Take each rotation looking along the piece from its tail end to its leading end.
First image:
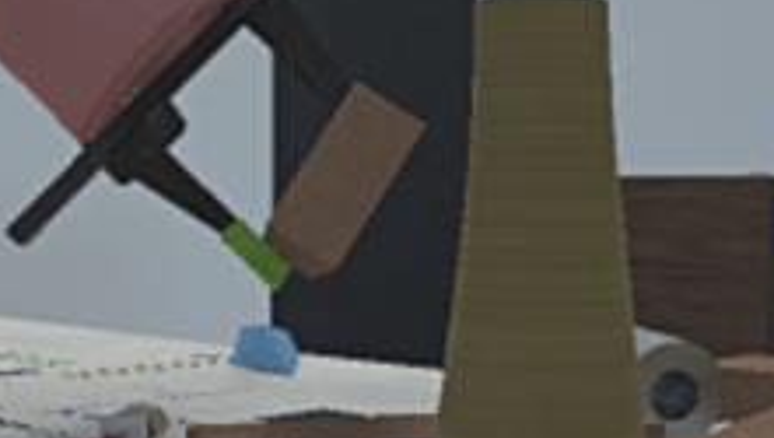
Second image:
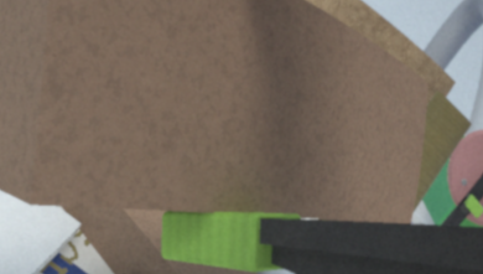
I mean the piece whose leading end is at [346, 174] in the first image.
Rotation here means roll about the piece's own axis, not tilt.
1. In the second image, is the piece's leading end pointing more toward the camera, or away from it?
away
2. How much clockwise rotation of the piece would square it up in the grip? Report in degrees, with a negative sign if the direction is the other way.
-12
